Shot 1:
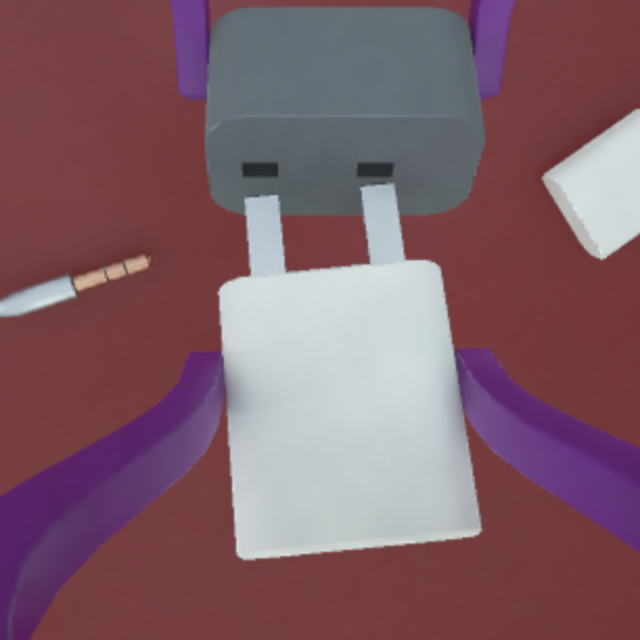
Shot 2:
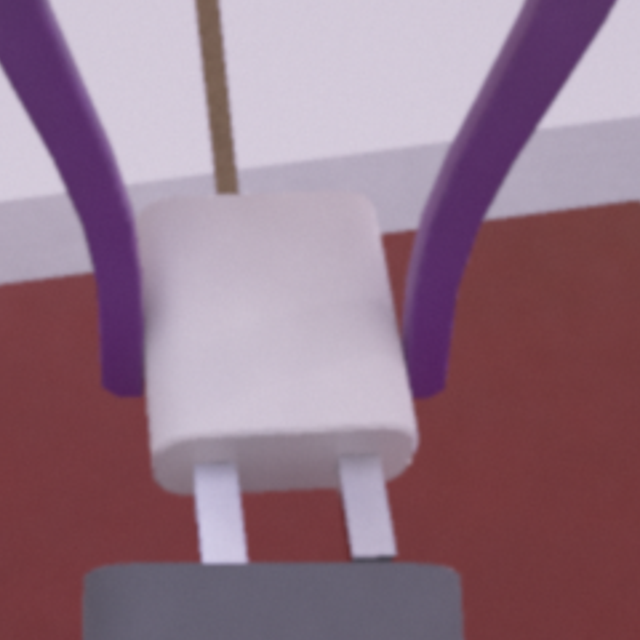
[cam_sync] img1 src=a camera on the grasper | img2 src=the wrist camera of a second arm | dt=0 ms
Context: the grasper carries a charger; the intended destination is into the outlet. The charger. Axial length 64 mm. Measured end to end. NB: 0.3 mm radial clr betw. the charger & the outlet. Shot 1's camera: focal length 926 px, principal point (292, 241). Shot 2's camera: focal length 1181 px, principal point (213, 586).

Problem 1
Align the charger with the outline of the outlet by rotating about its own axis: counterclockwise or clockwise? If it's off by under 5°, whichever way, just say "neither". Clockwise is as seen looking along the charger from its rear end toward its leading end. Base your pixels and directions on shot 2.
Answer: neither

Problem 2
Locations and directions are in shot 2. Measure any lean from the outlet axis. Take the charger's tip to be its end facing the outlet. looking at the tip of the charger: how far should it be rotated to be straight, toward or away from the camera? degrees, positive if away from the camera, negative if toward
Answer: +11°

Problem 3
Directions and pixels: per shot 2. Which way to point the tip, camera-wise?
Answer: Away from the camera.

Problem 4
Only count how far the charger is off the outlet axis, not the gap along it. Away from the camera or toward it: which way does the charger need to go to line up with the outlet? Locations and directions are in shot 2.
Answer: toward

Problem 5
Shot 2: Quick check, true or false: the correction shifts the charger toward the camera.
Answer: True

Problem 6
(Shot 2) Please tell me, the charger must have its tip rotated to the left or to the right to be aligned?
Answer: To the left.

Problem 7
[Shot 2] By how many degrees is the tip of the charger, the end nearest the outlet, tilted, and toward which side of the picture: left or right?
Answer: 6° to the right
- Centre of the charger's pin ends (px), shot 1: (319, 192)
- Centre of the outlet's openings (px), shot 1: (317, 169)
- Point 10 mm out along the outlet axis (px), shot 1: (318, 213)
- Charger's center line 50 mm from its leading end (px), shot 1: (349, 458)
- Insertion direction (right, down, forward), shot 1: [-0.01, -0.85, 0.53]
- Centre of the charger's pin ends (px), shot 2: (299, 569)
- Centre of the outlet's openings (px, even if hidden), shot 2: (302, 590)
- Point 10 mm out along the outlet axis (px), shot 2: (301, 523)
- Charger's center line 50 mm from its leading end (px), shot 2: (263, 297)
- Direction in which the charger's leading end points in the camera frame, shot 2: [0.09, 0.90, -0.42]
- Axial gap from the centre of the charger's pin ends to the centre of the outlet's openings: 3.7 mm
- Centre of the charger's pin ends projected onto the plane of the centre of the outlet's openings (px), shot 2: (299, 593)
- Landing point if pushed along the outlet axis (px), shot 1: (318, 176)

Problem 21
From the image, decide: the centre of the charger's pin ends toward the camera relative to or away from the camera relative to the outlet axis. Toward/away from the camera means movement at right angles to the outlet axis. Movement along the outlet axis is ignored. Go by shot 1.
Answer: Away

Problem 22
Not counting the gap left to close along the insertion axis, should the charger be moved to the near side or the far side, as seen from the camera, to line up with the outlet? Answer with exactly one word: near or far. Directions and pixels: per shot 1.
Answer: near

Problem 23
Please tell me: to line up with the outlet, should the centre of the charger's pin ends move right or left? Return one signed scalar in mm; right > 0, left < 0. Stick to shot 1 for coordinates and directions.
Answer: -0.1

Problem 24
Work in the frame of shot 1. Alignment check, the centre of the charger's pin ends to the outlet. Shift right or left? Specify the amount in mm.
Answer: Left, 0.1 mm
